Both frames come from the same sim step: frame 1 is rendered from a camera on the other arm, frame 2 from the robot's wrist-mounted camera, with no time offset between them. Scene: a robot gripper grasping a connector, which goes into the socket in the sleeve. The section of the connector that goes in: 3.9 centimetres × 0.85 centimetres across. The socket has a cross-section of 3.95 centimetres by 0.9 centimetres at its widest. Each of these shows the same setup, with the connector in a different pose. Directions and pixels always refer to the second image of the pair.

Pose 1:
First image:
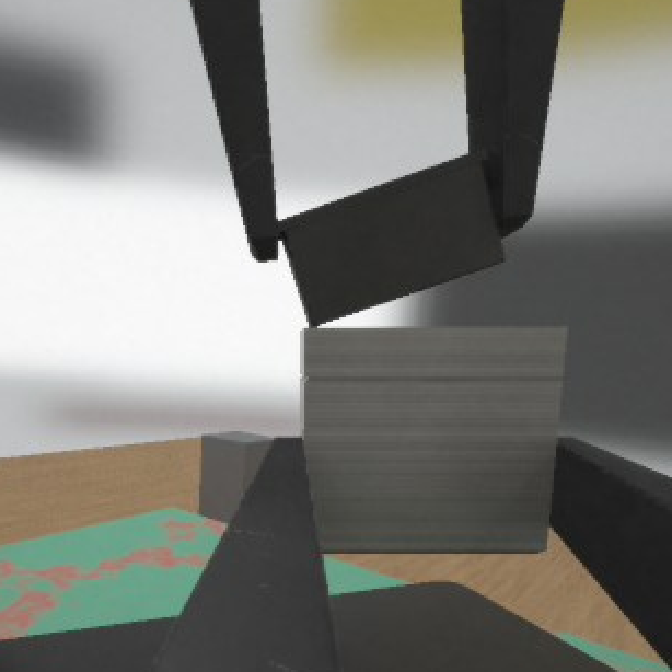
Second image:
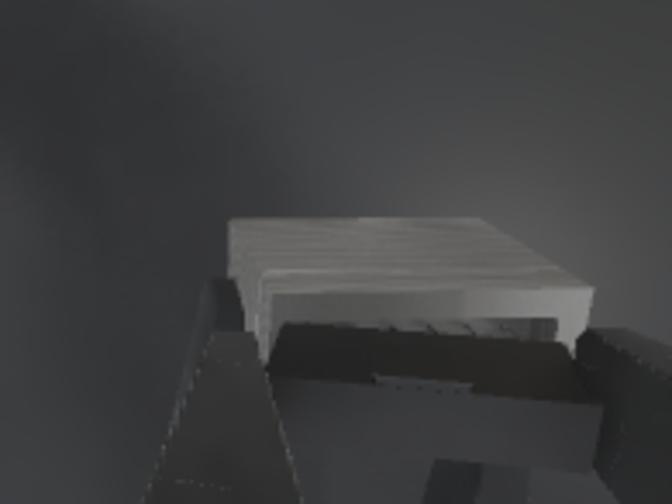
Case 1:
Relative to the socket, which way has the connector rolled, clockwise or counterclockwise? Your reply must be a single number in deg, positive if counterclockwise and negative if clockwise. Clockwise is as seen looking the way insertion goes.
1
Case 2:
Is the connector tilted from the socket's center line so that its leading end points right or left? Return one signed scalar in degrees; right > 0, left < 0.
19
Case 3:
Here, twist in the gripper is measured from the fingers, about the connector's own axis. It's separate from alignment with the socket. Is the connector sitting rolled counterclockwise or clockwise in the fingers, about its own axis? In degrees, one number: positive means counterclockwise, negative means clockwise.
0
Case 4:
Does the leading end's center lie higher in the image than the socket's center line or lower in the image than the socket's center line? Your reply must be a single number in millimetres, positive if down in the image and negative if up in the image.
-0.9
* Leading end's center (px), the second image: [417, 359]
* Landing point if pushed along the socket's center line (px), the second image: [403, 342]
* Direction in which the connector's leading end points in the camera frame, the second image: [0.24, -0.38, 0.89]
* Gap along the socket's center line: 6.3 mm

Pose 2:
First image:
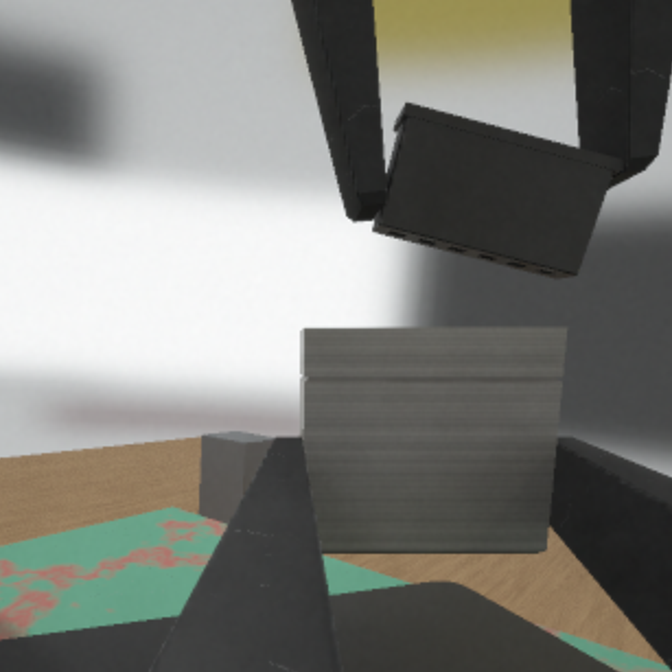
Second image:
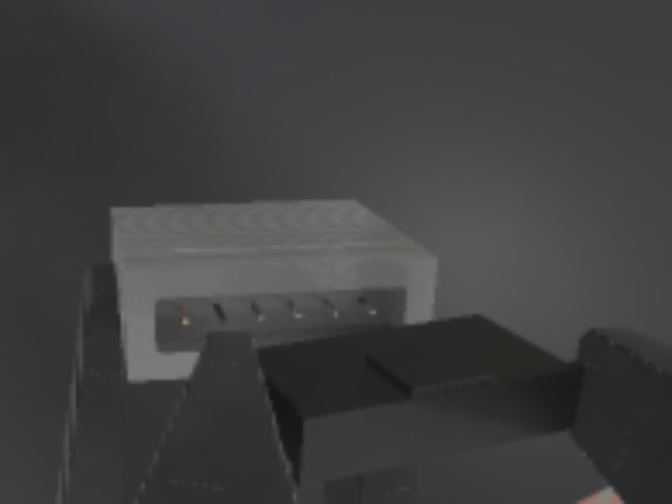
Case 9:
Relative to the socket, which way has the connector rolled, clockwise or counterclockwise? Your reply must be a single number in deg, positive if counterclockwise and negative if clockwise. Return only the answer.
0
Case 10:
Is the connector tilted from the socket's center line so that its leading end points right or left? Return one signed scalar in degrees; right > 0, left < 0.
-13
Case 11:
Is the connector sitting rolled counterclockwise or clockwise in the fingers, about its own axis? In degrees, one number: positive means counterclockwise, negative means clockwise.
-1
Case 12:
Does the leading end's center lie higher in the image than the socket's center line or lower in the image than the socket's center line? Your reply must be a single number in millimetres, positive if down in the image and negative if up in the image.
1.0
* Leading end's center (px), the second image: [362, 358]
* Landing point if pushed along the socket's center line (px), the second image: [334, 324]
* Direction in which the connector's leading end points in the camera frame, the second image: [-0.35, -0.40, 0.85]
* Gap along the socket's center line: 14.1 mm

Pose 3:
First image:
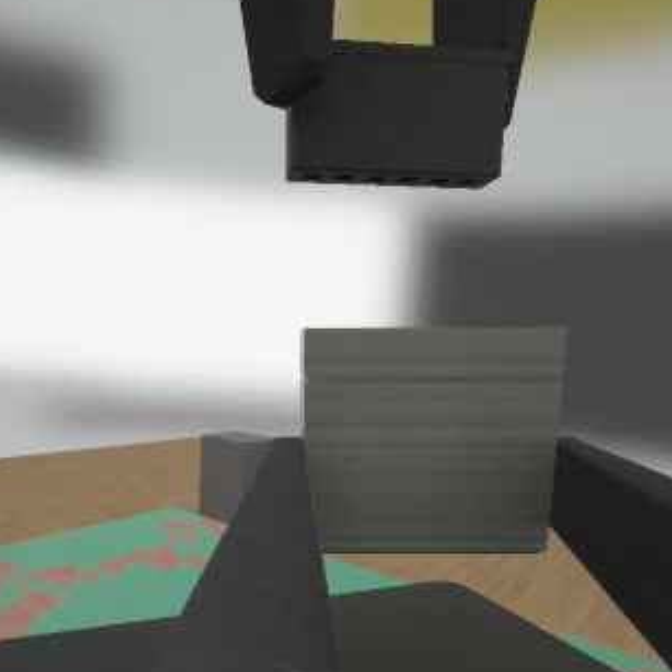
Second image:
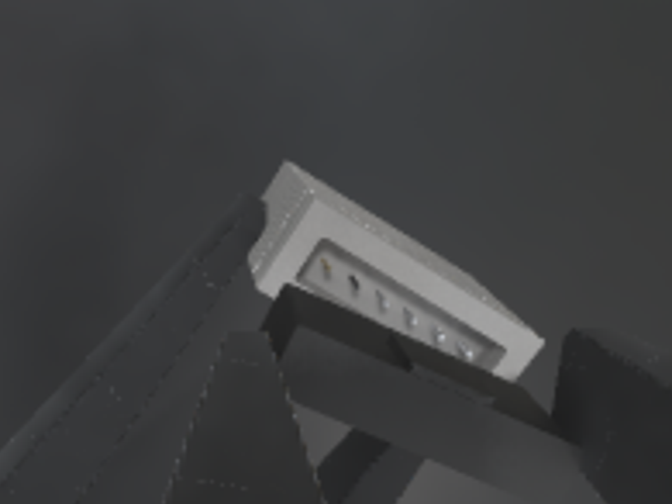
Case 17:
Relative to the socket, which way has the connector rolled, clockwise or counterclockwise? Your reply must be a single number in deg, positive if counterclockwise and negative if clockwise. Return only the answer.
7
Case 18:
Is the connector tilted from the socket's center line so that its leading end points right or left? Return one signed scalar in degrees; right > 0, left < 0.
0
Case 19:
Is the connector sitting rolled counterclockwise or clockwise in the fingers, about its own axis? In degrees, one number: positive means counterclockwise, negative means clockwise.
-25
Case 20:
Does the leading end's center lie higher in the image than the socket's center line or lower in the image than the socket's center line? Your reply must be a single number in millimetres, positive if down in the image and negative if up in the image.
-2.1
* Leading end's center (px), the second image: [393, 360]
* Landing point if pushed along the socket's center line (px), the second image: [357, 303]
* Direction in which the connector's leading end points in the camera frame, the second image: [0.00, -0.36, 0.93]
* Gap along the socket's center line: 27.0 mm
